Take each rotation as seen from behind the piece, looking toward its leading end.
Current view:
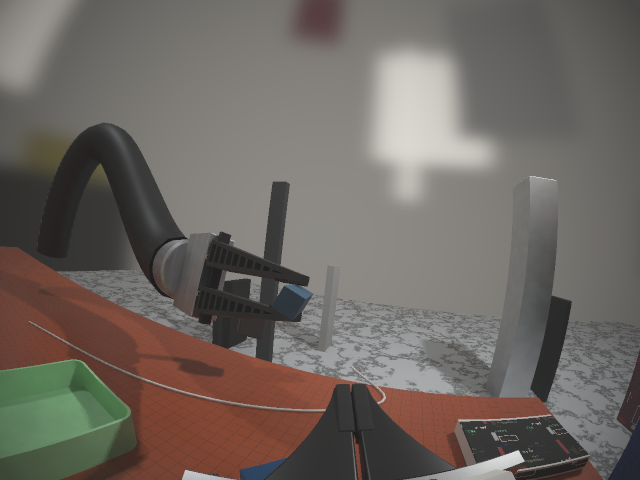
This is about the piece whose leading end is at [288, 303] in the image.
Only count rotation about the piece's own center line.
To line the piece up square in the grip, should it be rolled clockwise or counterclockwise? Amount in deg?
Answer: 20.2° clockwise

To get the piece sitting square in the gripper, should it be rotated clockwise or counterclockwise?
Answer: Clockwise
